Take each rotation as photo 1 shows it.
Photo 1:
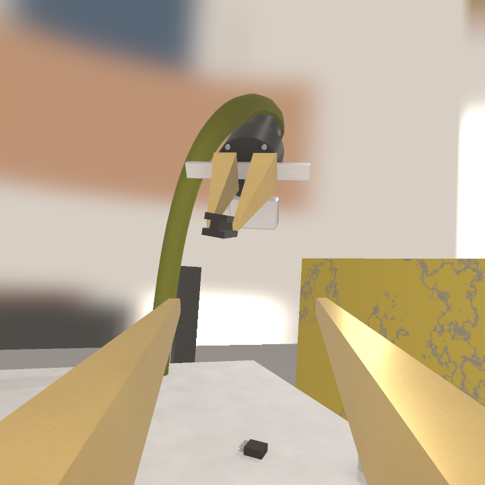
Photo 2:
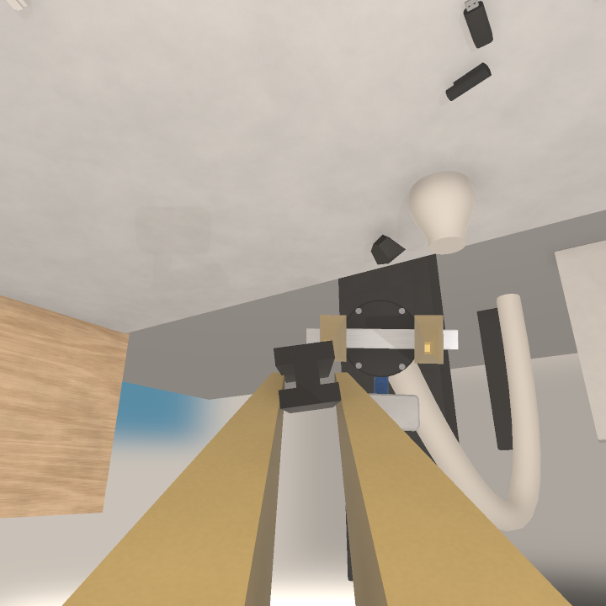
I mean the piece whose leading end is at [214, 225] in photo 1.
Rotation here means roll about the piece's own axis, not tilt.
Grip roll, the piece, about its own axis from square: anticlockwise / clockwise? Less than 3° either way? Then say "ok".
clockwise
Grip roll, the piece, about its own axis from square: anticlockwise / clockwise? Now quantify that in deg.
clockwise, 7°
